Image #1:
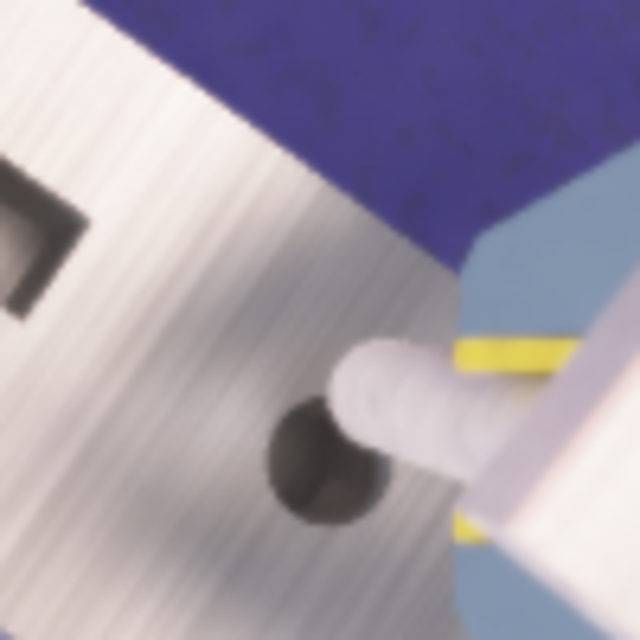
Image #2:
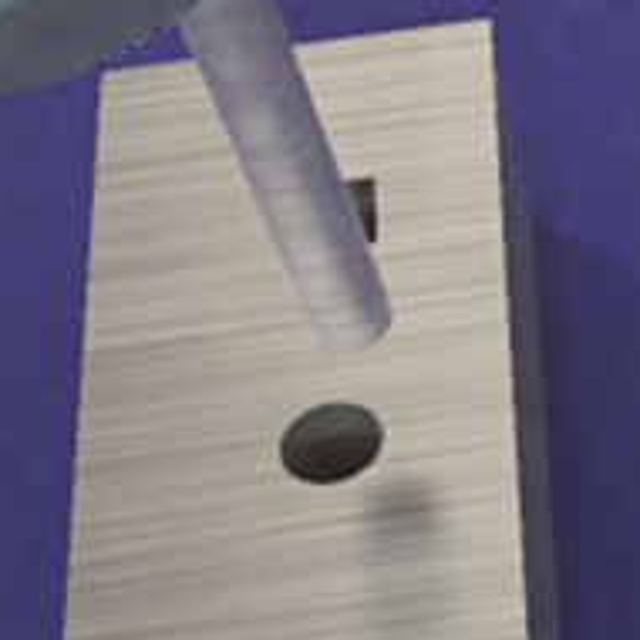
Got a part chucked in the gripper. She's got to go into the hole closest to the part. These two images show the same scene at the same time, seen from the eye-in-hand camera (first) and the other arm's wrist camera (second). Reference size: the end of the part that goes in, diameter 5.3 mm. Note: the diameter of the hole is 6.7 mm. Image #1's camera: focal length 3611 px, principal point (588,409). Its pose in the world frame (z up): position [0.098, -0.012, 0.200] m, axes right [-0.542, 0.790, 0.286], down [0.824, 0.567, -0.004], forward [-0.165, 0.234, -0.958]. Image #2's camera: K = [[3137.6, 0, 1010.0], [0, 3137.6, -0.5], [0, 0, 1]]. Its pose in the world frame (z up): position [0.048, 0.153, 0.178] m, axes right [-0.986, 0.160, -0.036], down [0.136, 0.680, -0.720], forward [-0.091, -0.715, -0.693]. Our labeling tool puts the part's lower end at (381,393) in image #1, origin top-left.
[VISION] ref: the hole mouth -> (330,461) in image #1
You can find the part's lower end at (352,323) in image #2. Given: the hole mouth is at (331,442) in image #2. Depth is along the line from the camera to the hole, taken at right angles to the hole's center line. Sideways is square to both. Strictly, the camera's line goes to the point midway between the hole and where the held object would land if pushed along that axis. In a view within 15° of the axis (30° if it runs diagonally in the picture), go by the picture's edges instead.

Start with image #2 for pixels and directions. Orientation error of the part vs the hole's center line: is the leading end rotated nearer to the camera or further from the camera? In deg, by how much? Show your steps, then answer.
If it were straight, the part would be seen about 42° from end-on
It's seen about 42° from end-on
Its back end leans 42 - 42 = 0°
So: 0°
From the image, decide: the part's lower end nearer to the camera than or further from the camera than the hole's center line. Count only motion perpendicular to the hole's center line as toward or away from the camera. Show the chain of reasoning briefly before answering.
Image #2: leading end at (352,323), hole at (331,442)
Image #1: leading end at (381,393), hole at (330,461)
Let g be the gap along the axis, d the offset away from image #2's camera, and s the offset to the right in image #2
s ≈ 3.3 mm
In image #2 it looks 6.6 mm out along the axis: 0.65 g + 0.76 d - 0.01 s = 6.6
In image #1 it looks 2.3 mm out along the axis: 0.22 g - 0.92 d + 0.34 s = 2.3
Solving: g = 9.1 mm, d = 0.9 mm
So: Further
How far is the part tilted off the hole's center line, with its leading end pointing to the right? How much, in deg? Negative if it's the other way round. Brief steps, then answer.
Leading end at (352,323)
20 mm back along its center line: (265,105)
If it were straight, that would be at (289,97)
The difference has a component of 25.9 px to the left
At about 17.86 px/mm, that's 25.9 / 17.86 = 1.5 mm
Its back end leans asin(1.5 / 20) = 4° that way, so its leading end points to the right
So: 4
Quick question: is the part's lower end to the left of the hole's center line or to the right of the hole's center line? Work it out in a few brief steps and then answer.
Leading end at (352,323), hole at (331,442)
Gap along the axis ≈ 9.3 mm
Pushed straight in, it lands at (379,417)
Its miss has a component of 52.8 px to the right
Scale that way ≈ 16.12 px/mm
Offset = 52.8 / 16.12 = 3.3 mm
So: Right
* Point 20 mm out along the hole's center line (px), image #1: (426,465)
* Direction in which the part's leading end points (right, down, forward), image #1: [-0.26, -0.06, 0.96]
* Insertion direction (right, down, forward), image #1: [-0.29, 0.00, 0.96]
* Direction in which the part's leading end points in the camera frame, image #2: [0.10, 0.70, 0.71]
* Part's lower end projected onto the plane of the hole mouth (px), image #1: (339,395)
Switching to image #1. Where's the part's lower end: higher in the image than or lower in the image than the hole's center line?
Higher
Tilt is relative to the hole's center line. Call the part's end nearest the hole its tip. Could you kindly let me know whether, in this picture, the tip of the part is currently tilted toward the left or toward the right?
The tip is tilted toward the right.
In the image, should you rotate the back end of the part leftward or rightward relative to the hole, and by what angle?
Rightward, 2°
